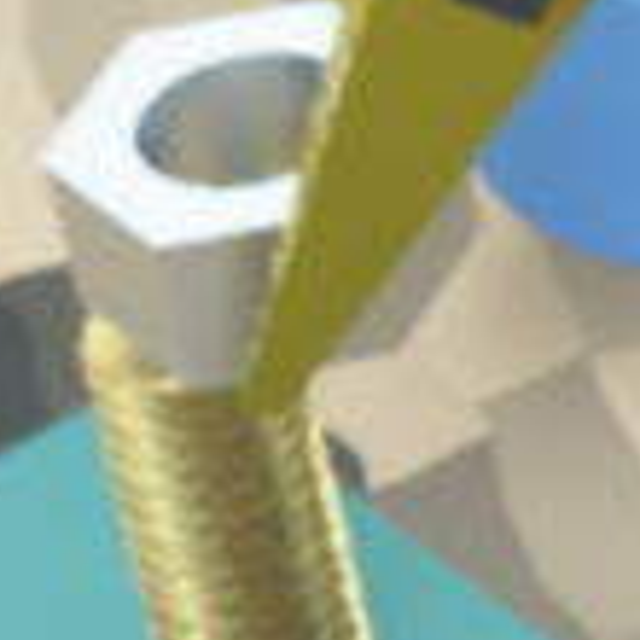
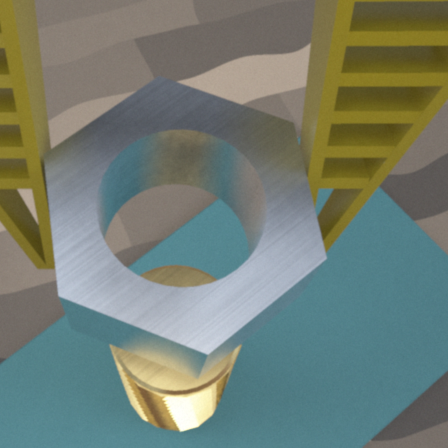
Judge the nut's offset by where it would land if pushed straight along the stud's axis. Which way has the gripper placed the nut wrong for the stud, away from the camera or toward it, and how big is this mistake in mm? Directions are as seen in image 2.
Away from the camera, 11.9 mm.

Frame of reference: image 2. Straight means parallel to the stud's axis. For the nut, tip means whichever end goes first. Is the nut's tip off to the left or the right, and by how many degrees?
The left, 2°

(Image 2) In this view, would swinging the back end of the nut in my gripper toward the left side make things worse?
No

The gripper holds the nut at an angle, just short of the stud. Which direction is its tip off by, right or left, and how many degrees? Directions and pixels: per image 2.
Left, 2 degrees
